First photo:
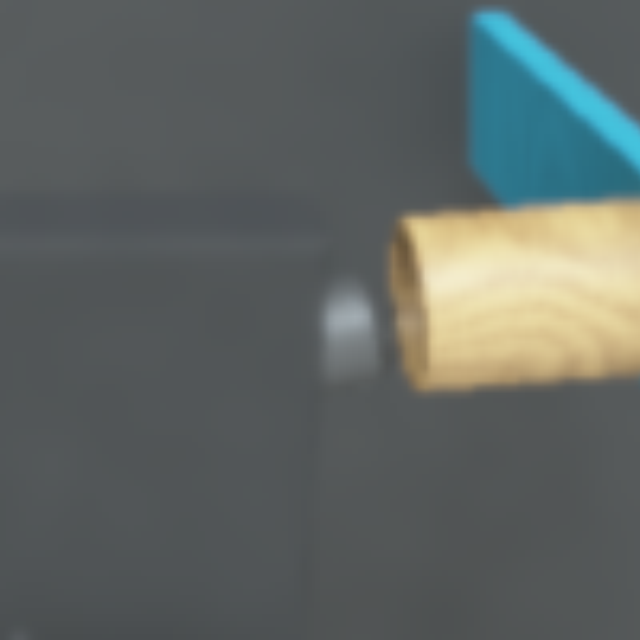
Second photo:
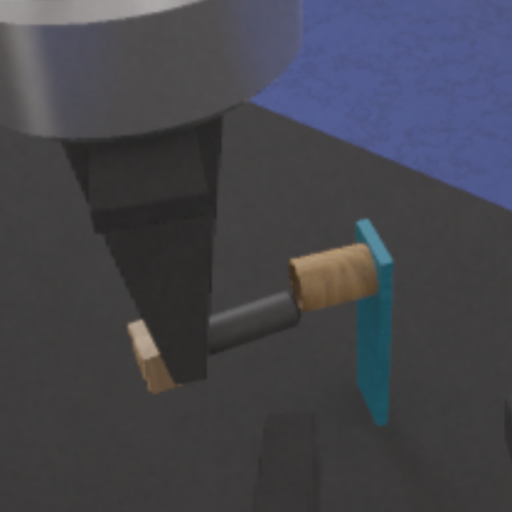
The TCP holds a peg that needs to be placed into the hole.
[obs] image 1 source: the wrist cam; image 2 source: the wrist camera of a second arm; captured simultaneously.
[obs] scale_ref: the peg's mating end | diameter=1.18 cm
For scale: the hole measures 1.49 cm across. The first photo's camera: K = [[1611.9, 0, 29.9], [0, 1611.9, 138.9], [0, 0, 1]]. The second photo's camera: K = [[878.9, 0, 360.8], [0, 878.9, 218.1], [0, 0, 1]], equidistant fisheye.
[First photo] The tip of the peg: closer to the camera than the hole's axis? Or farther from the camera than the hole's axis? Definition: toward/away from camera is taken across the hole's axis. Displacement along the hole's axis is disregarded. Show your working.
The first photo: tip at (384, 325), hole at (409, 303)
The second photo: tip at (295, 306), hole at (296, 286)
Let g be the gap along the axis, d the offset away from the first photo's camera, and s the offset downward in the first photo
s ≈ 2.0 mm
In the first photo it looks 2.8 mm out along the axis: 0.98 g + 0.19 d = 2.8
In the second photo it looks 6.3 mm across the axis (down is positive): 0.95 d + 0.33 s = 6.3
Solving: g = 1.7 mm, d = 5.9 mm
Final answer: farther
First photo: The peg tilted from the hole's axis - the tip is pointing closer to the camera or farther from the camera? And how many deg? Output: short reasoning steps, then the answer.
If it were straight, the peg would be seen about 80° from end-on
It's seen about 83° from end-on
Its back end leans 83 - 80 = 3° farther from the camera, so its tip points closer to the camera
Final answer: 3 degrees closer
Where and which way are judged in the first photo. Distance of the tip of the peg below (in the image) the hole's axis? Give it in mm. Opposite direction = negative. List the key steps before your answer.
Tip at (384, 325), hole at (409, 303)
Gap along the axis ≈ 1.7 mm
Pushed straight in, it lands at (399, 323)
Its miss has a component of 19.2 px down in the image
Scale that way ≈ 9.65 px/mm
Offset = 19.2 / 9.65 = 2.0 mm
Final answer: 2.0
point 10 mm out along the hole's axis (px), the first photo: (311, 311)
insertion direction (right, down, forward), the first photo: [1.00, -0.08, -0.03]
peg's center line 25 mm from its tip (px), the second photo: (223, 331)
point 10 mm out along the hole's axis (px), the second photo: (266, 293)
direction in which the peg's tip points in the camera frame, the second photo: [0.89, -0.29, 0.35]
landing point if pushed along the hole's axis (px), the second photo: (300, 305)
